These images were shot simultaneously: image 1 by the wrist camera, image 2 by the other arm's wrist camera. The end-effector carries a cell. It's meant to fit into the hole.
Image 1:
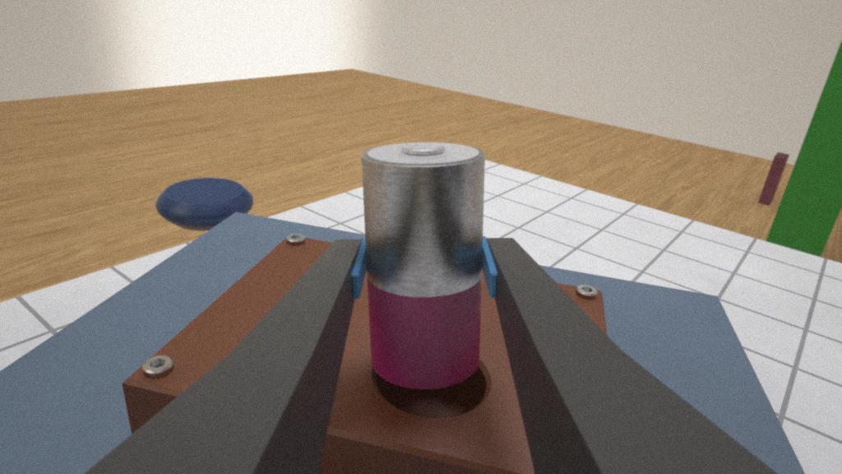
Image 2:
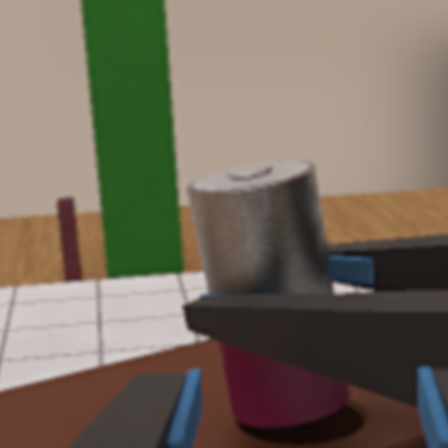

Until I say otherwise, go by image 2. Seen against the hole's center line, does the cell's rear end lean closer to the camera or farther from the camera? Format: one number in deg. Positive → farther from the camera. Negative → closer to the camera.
0
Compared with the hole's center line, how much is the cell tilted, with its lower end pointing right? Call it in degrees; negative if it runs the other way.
8
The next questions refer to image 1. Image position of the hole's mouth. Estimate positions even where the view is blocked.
(431, 374)
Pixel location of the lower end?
(425, 358)
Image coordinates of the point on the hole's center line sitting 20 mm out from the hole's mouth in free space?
(438, 304)
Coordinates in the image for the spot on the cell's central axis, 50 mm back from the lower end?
(423, 151)
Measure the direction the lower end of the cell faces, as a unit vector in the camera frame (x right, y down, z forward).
[0.01, 0.94, 0.33]
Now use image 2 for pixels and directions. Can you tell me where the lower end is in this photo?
(291, 402)
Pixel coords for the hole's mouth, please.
(302, 417)
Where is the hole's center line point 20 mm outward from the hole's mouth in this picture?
(299, 330)
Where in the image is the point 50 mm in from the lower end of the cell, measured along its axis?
(250, 175)
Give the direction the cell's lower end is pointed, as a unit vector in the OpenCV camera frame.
[0.16, 0.92, 0.35]
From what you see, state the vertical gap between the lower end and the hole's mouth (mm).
3.7 mm
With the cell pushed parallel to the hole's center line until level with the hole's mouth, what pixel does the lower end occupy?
(292, 418)
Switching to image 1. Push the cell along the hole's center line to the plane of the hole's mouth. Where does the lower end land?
(424, 370)
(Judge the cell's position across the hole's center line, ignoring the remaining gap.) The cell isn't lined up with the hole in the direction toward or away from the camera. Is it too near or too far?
Too far
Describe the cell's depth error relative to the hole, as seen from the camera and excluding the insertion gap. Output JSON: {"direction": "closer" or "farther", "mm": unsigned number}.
{"direction": "farther", "mm": 1.2}
